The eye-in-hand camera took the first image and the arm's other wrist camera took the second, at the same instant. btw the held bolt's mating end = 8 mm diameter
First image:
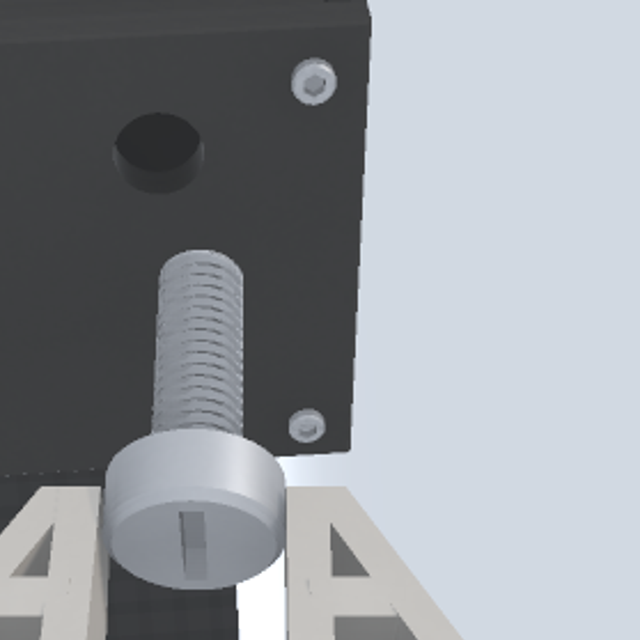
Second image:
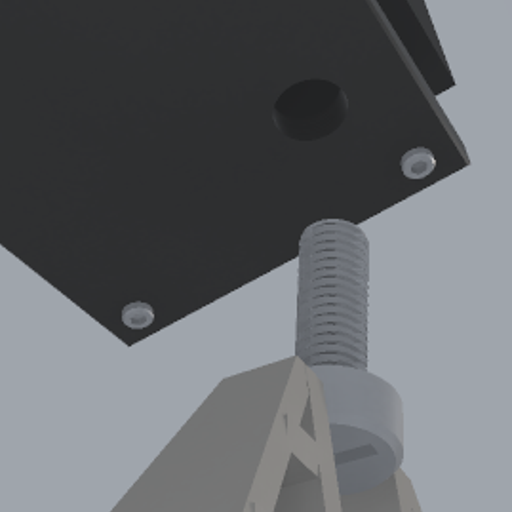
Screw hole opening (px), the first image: (159, 154)
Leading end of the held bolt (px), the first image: (201, 277)
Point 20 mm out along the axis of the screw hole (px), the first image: (168, 274)
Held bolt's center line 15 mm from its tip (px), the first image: (197, 406)
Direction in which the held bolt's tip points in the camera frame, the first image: [0.00, -0.86, 0.51]
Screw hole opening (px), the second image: (310, 110)
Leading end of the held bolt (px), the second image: (333, 241)
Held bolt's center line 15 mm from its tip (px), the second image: (331, 346)
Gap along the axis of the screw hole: 17.4 mm
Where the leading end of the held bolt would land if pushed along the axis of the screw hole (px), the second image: (305, 136)
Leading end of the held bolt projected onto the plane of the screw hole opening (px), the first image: (190, 174)
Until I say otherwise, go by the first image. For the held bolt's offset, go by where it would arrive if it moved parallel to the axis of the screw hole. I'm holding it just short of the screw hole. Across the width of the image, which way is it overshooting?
To the right.
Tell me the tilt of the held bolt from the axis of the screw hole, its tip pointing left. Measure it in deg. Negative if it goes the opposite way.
-5
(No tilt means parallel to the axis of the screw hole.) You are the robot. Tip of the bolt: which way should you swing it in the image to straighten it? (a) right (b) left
b
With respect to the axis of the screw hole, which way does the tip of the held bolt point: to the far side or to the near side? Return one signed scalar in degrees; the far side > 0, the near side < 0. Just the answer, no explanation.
-11
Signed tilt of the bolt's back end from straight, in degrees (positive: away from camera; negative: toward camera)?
+11°
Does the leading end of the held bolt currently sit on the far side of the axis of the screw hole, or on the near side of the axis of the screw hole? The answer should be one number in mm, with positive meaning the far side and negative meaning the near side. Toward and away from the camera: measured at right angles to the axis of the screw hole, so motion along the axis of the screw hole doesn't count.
2.5
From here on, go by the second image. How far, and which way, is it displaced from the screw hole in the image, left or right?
1.4 mm left
